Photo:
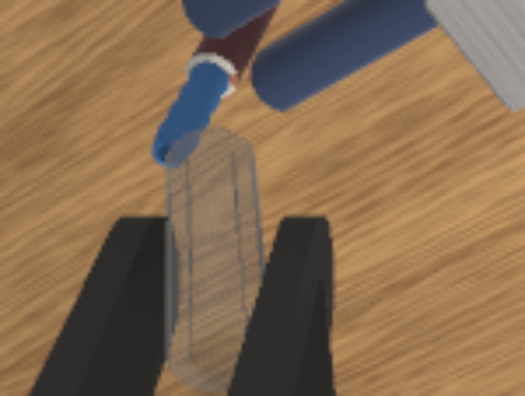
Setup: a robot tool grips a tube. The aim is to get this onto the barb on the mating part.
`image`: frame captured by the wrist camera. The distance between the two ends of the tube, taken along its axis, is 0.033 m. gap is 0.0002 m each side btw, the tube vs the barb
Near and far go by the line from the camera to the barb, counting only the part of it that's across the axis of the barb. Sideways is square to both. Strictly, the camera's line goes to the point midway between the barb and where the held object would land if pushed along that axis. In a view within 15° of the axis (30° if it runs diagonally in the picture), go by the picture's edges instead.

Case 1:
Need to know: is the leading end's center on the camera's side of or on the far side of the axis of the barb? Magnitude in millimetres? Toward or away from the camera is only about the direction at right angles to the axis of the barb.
3 mm to the camera's side
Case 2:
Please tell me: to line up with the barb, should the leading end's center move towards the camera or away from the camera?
Away
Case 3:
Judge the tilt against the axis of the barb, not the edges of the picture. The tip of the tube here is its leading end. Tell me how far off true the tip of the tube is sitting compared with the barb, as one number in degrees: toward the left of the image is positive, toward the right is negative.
16°
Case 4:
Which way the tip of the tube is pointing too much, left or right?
It points too much to the left.
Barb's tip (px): [167, 154]
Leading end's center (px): [210, 161]
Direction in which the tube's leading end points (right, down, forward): [-0.25, -0.55, 0.80]
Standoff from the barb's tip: 2 mm
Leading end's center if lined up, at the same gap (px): [163, 162]
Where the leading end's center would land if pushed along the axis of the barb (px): [214, 153]
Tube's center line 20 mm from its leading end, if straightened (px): [153, 274]
